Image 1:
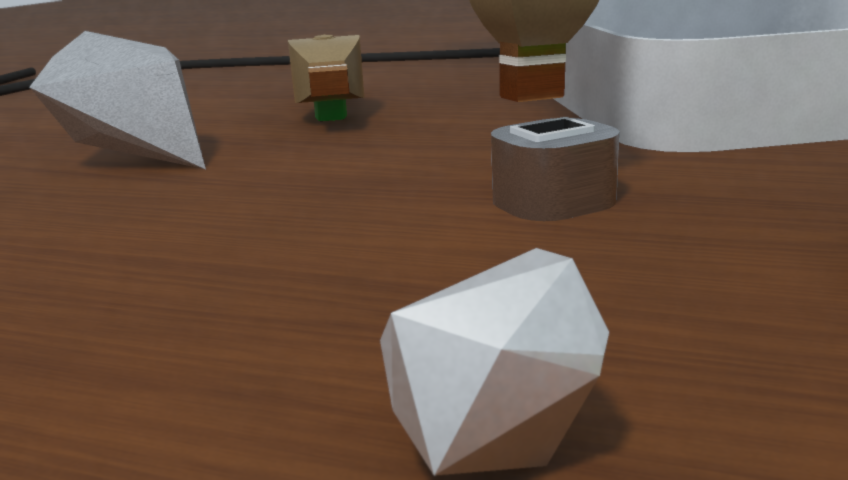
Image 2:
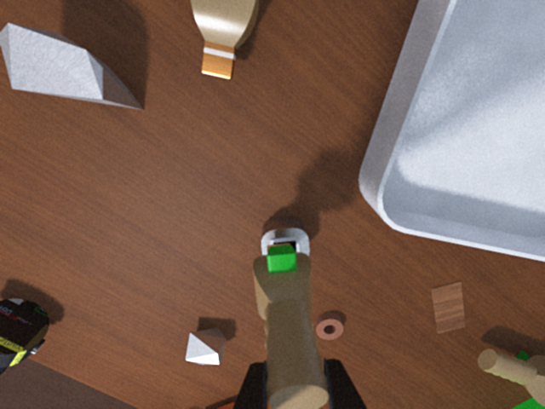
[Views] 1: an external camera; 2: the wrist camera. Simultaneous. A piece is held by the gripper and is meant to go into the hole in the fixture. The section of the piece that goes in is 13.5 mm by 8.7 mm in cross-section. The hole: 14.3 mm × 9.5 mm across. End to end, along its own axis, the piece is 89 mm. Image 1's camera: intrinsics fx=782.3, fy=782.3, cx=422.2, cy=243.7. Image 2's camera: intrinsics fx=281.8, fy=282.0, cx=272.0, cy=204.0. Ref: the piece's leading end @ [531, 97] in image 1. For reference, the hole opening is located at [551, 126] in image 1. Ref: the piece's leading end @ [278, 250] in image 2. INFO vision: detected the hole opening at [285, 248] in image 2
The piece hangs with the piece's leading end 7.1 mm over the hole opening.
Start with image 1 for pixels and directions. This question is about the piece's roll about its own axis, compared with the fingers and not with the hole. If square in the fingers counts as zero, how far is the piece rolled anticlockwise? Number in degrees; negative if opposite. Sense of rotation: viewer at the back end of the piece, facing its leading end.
0
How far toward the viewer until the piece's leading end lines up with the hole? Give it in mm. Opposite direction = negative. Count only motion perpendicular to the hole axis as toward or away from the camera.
0.7
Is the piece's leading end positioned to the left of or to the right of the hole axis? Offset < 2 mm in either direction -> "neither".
left
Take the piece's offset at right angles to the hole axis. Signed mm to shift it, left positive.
-5.0 mm
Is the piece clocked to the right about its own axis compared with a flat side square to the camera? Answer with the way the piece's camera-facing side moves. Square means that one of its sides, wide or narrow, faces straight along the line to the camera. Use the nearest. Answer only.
yes
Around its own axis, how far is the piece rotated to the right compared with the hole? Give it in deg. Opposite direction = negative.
-2
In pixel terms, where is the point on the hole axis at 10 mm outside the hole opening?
[552, 86]
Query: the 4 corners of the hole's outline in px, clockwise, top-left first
[517, 126], [564, 118], [586, 125], [538, 134]
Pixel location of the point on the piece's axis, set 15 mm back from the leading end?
[532, 35]
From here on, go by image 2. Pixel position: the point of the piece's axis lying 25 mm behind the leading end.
[282, 274]
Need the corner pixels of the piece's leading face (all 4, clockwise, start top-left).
[267, 245], [289, 243], [290, 255], [268, 257]
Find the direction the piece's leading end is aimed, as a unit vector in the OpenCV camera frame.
[-0.04, -0.34, 0.94]
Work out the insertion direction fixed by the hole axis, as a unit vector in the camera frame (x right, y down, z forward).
[-0.01, -0.37, 0.93]
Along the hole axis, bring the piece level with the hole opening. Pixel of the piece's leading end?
[278, 244]
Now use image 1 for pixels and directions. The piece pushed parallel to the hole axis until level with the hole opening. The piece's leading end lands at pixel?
[531, 125]
